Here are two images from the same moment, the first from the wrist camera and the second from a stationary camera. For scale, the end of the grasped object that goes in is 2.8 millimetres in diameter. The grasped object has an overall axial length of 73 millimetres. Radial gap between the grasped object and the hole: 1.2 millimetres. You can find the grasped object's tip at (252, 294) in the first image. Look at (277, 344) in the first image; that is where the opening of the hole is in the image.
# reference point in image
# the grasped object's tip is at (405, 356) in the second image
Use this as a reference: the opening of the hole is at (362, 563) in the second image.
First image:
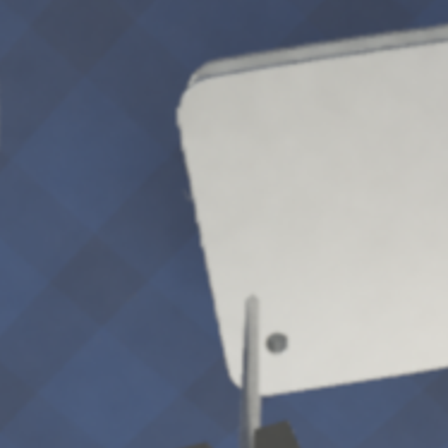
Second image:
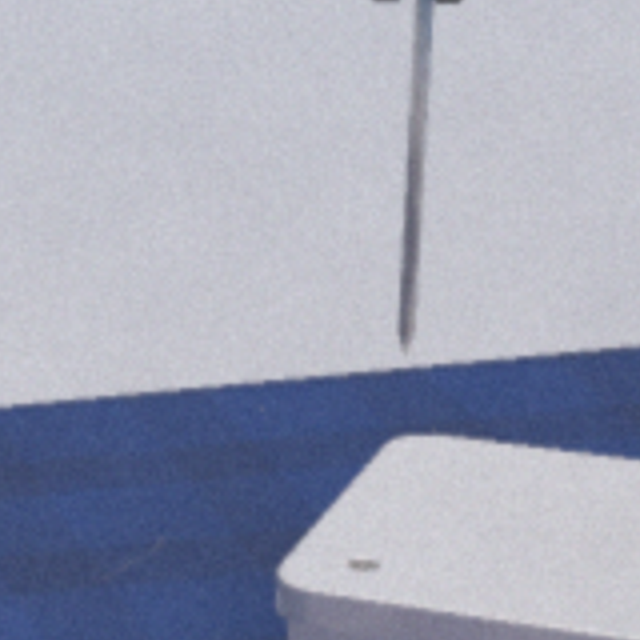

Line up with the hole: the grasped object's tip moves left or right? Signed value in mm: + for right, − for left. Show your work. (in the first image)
Tip at (252, 294), hole at (277, 344)
Gap along the axis ≈ 27.1 mm
Pushed straight in, it lands at (252, 245)
Its miss has a component of 20.9 px left
Scale that way ≈ 4.6 px/mm
Offset = 20.9 / 4.6 = 4.5 mm
=> 4.5
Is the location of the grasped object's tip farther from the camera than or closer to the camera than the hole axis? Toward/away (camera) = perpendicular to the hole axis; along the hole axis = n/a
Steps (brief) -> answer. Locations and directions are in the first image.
The first image: tip at (252, 294), hole at (277, 344)
The second image: tip at (405, 356), hole at (362, 563)
Let g be the gap along the axis, d the offset away from the first image's camera, and s the offset to the right in the first image
s ≈ -4.6 mm
In the first image it looks -9.4 mm out along the axis: 0.43 g + 0.9 d + 0.02 s = -9.4
In the second image it looks 34.0 mm out along the axis: 0.92 g - 0.36 d - 0.15 s = 34.0
Solving: g = 27.1 mm, d = -23.3 mm
=> Closer
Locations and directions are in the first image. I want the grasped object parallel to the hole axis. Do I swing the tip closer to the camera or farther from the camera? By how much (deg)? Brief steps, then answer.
Tip at (252, 294)
50 mm back along its center line: (249, 434)
If it were straight, that would be at (253, 438)
The difference has a component of 4.1 px closer to the camera
At about 6.41 px/mm, that's 4.1 / 6.41 = 0.6 mm
Its tail end leans asin(0.6 / 50) = 1° that way, so its tip points farther from the camera
=> 1 degree closer
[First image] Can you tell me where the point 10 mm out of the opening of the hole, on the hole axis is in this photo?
(278, 364)
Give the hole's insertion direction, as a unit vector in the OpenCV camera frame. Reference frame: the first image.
[0.00, -0.36, 0.93]
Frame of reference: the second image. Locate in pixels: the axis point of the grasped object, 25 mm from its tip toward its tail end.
(413, 207)
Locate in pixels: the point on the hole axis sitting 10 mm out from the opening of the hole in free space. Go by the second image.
(365, 506)
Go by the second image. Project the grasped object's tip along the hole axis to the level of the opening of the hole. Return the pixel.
(396, 510)
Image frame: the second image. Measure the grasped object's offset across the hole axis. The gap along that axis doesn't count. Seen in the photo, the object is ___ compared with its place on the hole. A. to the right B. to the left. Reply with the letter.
A
